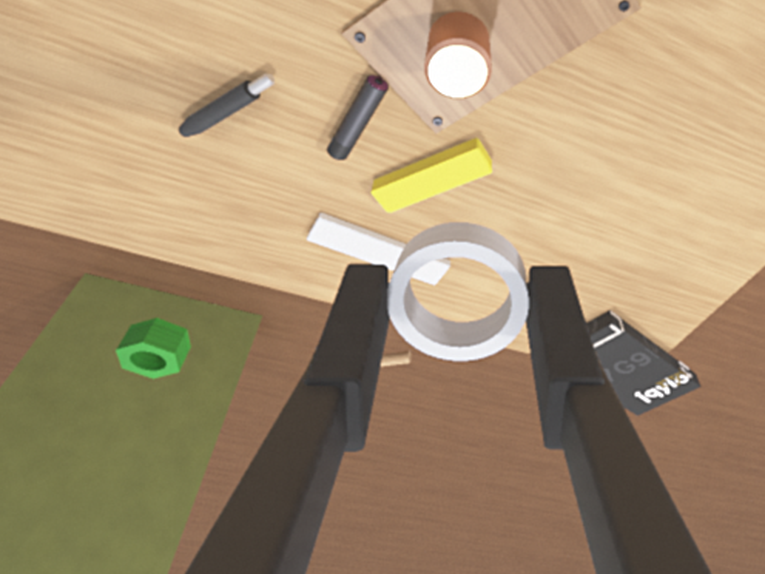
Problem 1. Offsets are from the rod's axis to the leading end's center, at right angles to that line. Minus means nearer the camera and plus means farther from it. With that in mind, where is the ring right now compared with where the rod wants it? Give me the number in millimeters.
+12.8 mm
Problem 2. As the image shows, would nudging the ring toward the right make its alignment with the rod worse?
Yes
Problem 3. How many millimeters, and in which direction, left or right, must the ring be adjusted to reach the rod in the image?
2.3 mm, left
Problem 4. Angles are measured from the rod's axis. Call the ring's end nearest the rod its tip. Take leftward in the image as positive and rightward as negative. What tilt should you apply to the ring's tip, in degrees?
4°
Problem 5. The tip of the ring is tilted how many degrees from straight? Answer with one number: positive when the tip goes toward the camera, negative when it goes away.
-15°
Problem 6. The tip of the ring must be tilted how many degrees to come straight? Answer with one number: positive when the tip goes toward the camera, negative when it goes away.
+15°
